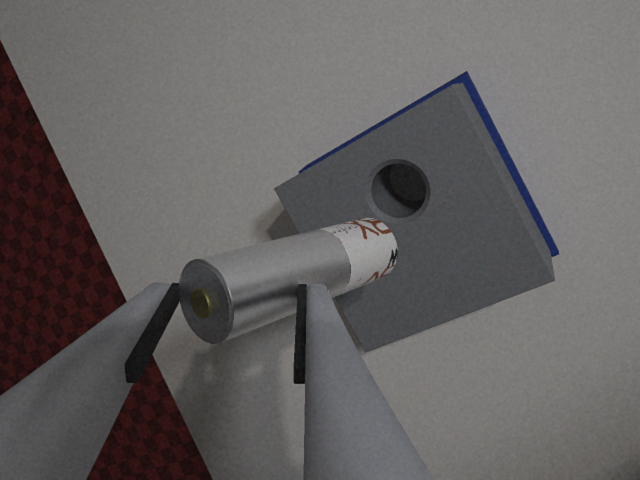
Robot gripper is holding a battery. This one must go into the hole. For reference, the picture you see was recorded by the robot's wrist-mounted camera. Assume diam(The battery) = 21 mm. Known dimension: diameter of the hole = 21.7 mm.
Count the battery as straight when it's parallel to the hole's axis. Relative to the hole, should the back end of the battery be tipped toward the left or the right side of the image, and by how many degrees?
Toward the right side, 20.7 degrees

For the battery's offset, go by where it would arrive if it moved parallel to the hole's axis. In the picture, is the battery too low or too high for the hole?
It's too low in the picture.

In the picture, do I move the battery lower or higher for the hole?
Move it higher in the picture.

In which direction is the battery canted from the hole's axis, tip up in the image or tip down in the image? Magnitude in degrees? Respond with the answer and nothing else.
2.8 degrees down

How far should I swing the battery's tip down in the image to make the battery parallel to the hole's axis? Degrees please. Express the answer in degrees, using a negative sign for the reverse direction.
-2.8
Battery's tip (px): (371, 248)
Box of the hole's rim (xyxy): [370, 164, 425, 219]
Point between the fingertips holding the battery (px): (239, 290)
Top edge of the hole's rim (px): (398, 164)
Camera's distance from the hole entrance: 21.2 cm
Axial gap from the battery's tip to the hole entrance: 35.0 mm
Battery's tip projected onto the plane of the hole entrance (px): (393, 222)
